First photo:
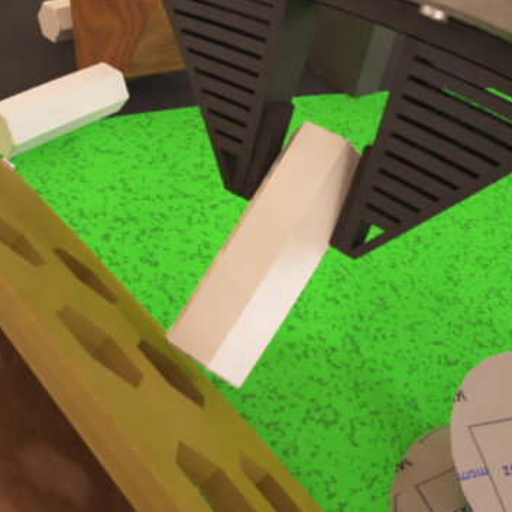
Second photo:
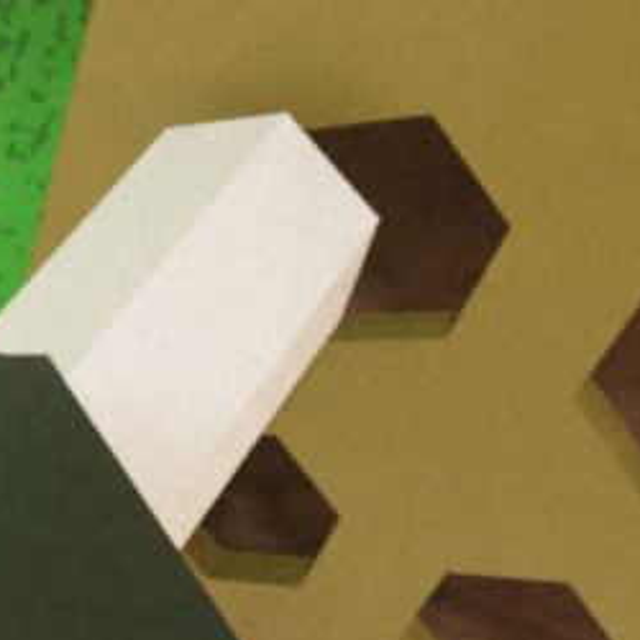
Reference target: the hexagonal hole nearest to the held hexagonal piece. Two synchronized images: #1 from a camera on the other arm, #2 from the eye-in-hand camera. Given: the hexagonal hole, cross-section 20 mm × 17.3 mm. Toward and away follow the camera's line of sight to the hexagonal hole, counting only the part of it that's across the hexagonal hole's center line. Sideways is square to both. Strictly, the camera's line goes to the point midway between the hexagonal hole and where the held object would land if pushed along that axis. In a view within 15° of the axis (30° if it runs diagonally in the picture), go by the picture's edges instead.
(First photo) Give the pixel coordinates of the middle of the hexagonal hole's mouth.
(172, 372)
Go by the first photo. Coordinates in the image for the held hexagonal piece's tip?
(199, 363)
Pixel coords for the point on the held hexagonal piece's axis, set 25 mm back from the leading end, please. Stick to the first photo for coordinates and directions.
(266, 259)
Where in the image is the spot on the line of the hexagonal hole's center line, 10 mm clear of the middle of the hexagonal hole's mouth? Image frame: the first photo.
(207, 335)
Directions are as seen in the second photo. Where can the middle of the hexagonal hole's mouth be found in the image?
(371, 237)
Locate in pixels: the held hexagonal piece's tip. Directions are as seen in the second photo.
(257, 222)
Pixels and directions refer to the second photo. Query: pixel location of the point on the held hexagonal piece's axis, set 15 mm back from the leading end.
(162, 344)
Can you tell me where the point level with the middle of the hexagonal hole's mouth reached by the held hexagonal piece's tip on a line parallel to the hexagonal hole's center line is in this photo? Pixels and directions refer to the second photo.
(276, 201)
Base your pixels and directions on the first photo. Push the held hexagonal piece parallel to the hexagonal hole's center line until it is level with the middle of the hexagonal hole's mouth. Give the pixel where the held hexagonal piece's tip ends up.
(186, 377)
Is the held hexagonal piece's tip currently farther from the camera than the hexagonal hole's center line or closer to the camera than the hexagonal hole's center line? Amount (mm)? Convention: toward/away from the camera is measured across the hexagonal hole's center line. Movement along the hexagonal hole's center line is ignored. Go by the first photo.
7.5 mm farther
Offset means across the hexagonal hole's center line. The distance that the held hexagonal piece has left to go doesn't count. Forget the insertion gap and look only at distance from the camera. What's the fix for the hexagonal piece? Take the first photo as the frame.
Move it toward the camera.
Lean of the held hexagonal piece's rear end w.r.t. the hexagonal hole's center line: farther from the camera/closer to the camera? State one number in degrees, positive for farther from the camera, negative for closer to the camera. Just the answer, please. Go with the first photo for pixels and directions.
+7
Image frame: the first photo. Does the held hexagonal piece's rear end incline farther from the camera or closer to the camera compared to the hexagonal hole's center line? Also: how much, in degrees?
7° farther
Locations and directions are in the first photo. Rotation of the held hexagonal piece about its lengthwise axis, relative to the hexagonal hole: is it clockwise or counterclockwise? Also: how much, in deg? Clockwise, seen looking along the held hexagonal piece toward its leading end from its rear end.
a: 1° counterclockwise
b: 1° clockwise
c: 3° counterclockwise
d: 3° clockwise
c
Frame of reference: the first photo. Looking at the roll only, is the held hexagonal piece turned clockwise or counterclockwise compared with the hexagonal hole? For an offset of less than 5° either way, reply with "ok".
ok
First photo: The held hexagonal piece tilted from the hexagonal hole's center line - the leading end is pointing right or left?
right
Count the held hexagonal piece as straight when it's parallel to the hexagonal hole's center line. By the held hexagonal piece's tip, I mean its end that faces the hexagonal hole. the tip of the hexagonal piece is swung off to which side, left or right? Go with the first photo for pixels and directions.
right
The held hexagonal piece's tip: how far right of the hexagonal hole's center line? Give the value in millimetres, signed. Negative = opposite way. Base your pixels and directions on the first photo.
+2.6
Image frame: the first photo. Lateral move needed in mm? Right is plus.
-2.6 mm
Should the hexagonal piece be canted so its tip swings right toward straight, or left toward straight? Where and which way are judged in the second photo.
Left
